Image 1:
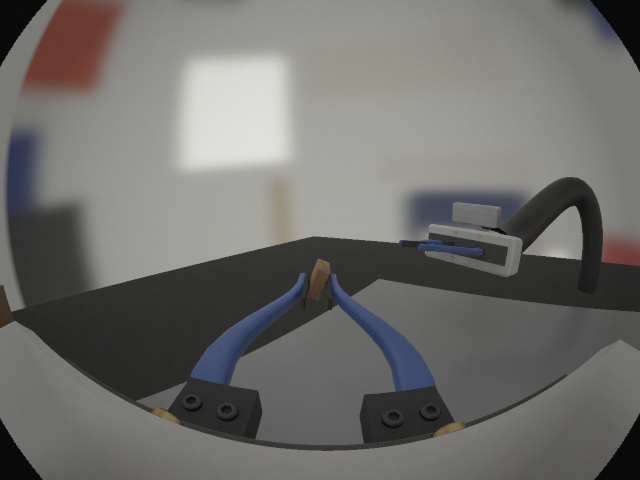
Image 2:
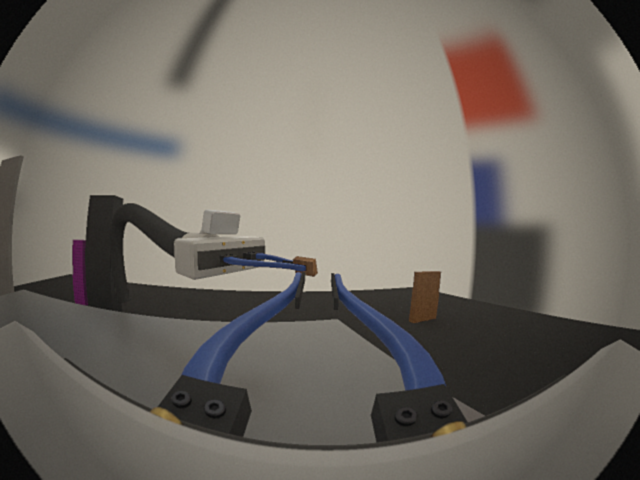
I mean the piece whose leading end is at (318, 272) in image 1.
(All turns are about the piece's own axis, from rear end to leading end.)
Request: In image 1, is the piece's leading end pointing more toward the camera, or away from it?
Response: away
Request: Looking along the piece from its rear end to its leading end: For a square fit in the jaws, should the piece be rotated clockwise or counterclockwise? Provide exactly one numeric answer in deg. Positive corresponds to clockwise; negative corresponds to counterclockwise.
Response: -20
